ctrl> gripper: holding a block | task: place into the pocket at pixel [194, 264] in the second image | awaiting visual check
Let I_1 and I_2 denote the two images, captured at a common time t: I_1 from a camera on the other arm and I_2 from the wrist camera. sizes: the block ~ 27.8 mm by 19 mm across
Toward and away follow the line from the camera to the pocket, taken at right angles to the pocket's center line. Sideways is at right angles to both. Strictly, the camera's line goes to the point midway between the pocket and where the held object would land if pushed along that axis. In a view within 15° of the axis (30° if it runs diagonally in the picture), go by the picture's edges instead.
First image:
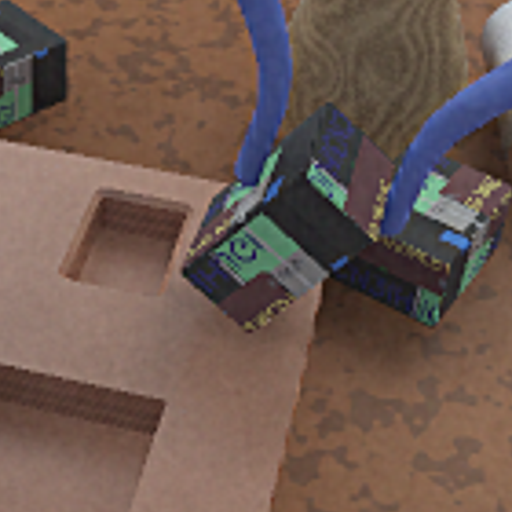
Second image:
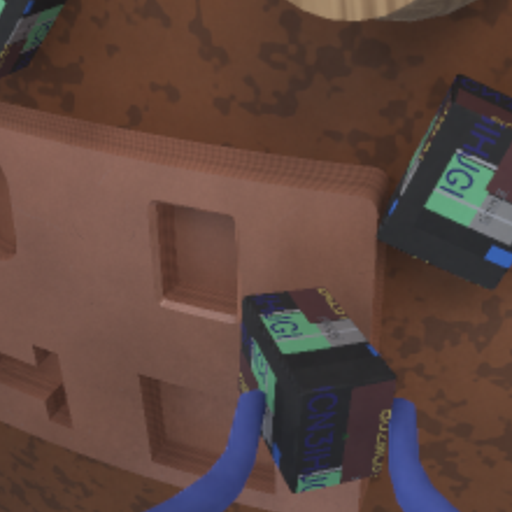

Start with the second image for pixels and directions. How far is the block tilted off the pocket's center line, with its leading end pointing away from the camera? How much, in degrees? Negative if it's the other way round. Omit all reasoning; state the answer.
21
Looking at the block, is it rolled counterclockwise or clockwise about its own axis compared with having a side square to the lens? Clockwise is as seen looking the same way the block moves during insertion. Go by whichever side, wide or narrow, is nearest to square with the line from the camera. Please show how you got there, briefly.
Across its leading end, its midline runs from [241, 345] to [319, 335]
Square to the camera, that would run from [245, 359] to [316, 321]
So it's rolled about 27° clockwise
=> Clockwise
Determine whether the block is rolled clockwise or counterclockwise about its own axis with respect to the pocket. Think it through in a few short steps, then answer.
Across its leading end, its midline runs from [241, 345] to [319, 335]
Matched to the pocket, that would run from [241, 347] to [319, 333]
So it's rolled about 4° clockwise
=> Clockwise
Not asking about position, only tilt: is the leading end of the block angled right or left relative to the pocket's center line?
Left
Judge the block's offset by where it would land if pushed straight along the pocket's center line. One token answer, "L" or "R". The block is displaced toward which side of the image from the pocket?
R
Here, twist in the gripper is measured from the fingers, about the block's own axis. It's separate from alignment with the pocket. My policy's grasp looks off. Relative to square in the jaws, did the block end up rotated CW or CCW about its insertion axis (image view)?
CW
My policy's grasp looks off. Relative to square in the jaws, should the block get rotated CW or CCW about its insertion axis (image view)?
CCW
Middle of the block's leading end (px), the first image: [230, 264]
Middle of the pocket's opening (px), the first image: [128, 239]
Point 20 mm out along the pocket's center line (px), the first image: [131, 165]
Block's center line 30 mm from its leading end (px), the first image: [334, 181]
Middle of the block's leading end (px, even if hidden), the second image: [281, 340]
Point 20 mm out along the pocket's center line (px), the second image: [157, 309]
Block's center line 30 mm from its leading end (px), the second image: [333, 422]
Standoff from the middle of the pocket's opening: 8.5 mm
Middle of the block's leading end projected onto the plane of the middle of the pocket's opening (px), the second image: [292, 319]
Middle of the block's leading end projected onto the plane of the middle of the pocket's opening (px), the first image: [226, 295]
